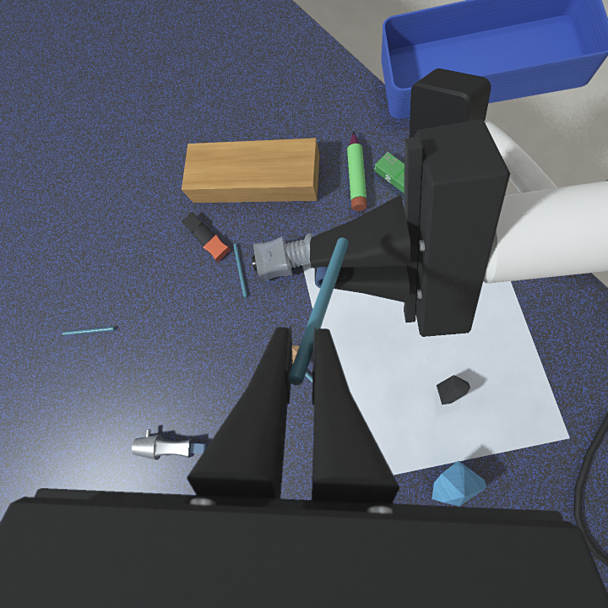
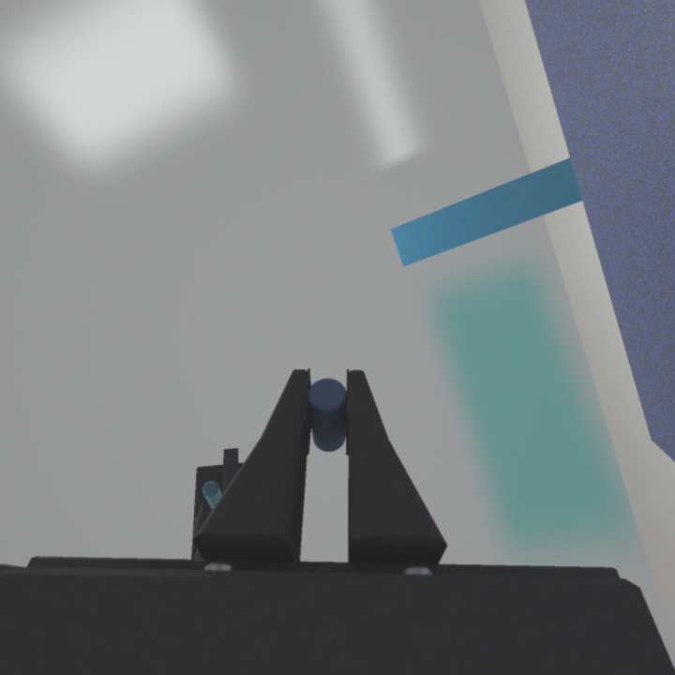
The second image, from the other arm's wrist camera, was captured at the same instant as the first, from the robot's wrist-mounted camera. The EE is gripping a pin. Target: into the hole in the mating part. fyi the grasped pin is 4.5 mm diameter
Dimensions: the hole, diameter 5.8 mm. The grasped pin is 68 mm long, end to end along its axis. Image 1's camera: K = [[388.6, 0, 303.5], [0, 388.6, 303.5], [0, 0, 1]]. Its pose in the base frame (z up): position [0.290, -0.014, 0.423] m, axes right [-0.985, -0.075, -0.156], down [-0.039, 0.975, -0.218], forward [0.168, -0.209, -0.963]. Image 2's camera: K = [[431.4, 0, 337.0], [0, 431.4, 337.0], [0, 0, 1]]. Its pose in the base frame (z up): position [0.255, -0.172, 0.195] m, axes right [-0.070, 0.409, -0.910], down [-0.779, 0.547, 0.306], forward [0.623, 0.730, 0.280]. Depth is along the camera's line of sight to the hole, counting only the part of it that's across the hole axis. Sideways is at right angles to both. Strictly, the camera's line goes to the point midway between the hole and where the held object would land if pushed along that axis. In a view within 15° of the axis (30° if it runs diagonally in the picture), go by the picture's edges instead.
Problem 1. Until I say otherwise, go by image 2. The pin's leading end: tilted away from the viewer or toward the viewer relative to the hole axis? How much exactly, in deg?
Toward, 9.6°

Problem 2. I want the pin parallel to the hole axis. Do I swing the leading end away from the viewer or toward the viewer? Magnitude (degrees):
Away, 9.6°

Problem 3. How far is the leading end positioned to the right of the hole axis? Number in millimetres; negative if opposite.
-36

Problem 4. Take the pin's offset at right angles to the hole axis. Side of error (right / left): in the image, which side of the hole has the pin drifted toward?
Left

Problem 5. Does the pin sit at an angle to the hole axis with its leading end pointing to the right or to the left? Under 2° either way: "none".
Right

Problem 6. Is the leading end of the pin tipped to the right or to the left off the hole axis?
Right

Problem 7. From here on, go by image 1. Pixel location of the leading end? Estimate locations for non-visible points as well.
[343, 241]

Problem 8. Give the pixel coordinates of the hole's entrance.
[324, 283]

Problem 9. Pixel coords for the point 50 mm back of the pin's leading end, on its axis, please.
[310, 335]

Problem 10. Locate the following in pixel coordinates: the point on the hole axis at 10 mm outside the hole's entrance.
[322, 299]

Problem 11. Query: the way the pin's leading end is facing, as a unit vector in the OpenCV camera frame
[0.27, -0.70, 0.66]

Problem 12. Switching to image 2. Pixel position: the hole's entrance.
[329, 436]

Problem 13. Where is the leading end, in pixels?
[210, 488]

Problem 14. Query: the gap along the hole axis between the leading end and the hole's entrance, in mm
7 mm

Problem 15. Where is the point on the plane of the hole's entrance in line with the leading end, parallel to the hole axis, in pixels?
[204, 480]

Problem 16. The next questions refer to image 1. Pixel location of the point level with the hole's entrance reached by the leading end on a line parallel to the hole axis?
[344, 230]

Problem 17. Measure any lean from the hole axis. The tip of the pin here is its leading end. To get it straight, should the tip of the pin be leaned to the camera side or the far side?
Lean it 7.1° to the camera side.
